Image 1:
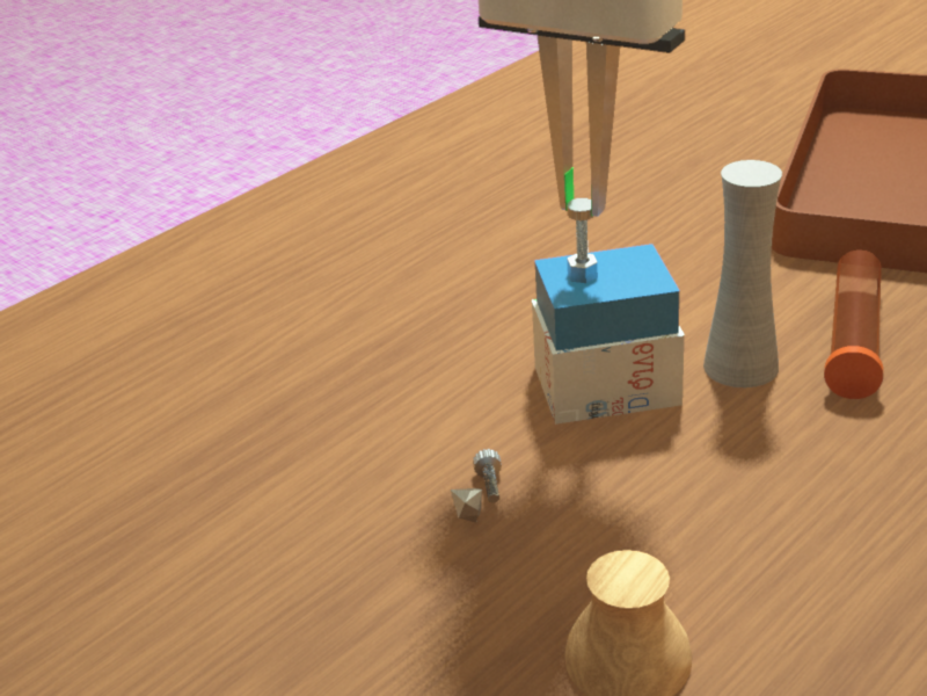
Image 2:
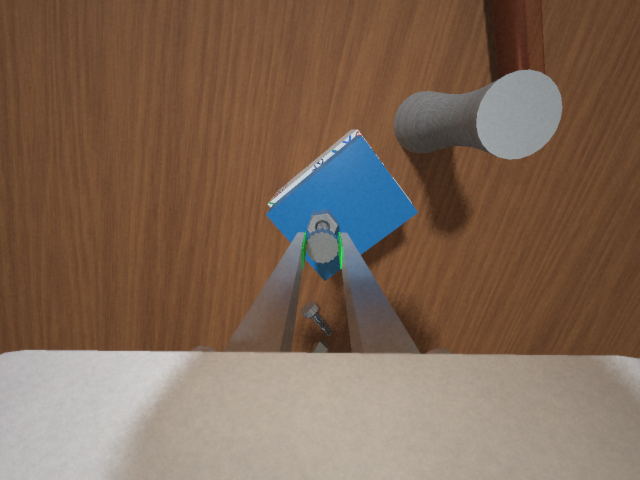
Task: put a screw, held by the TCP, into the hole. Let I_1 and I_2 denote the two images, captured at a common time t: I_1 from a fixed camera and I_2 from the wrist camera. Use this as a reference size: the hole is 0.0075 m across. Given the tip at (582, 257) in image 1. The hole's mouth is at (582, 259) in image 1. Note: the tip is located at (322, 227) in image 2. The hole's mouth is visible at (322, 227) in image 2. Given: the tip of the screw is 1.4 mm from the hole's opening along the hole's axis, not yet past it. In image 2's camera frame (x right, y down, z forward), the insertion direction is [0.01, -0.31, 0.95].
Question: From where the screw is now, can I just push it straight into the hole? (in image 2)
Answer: Yes. It's lined up and straight, so slide it straight in.
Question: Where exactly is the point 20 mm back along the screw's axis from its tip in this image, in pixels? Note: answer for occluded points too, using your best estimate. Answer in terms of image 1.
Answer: (581, 223)
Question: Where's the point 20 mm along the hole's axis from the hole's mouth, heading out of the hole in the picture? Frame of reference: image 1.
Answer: (581, 226)
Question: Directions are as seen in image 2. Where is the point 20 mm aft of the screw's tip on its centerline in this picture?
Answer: (322, 240)
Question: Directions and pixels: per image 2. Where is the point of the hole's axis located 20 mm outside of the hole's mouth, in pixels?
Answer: (322, 239)
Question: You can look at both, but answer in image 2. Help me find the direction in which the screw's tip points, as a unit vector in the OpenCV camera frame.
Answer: [0.01, -0.31, 0.95]
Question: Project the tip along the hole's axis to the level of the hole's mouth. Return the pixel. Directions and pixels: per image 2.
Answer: (322, 227)
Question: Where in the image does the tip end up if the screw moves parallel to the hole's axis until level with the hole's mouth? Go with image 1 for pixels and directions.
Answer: (582, 259)
